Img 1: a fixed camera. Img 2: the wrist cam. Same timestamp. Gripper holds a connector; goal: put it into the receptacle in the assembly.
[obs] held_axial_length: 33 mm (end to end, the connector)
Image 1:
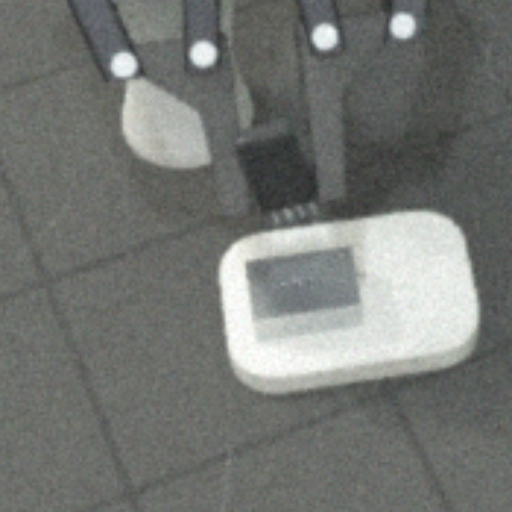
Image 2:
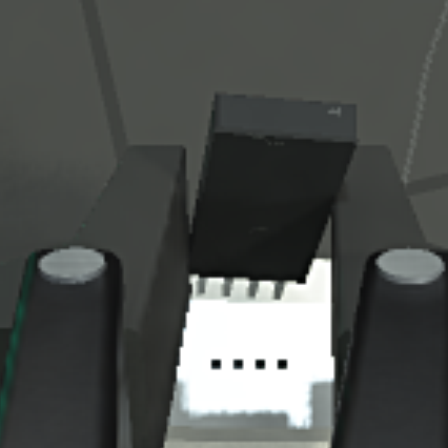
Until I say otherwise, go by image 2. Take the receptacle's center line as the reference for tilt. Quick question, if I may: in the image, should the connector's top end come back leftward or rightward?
It should come back 10° leftward.
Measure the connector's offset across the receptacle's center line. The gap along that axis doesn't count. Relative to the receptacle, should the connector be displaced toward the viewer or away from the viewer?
Toward the viewer
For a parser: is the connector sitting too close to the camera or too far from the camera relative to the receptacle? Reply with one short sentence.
It is too far from the camera.
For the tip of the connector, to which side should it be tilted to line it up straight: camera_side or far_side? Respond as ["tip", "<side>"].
["tip", "far_side"]
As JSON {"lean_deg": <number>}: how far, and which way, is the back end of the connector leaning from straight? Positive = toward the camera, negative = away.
{"lean_deg": -5}
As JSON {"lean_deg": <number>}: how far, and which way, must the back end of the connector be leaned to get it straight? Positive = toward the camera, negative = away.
{"lean_deg": 5}
